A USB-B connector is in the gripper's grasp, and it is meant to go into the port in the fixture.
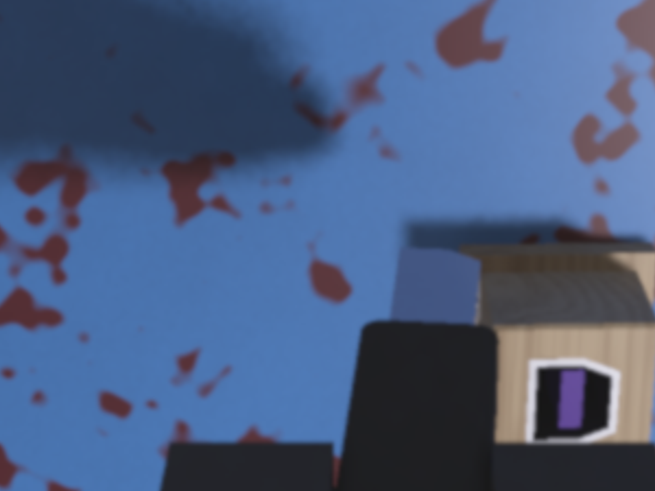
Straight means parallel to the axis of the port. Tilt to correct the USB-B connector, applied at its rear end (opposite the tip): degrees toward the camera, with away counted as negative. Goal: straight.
13°
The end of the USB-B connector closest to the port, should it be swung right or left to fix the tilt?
It should be swung left.
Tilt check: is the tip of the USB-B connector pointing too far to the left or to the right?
right
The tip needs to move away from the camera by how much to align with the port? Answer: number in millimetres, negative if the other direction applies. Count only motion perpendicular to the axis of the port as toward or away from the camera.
19.9
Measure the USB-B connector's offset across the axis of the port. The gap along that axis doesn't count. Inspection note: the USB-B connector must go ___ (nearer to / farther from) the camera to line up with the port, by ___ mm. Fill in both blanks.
Farther from, 19.9 mm
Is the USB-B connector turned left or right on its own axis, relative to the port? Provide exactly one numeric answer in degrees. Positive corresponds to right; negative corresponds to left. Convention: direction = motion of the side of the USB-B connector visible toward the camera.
-1
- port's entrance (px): (572, 402)
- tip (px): (440, 282)
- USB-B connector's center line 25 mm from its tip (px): (418, 474)
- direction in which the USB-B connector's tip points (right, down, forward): [0.08, -0.67, 0.74]
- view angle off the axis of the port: 29 degrees
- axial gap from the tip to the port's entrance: 7.4 mm
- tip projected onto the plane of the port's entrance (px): (433, 250)
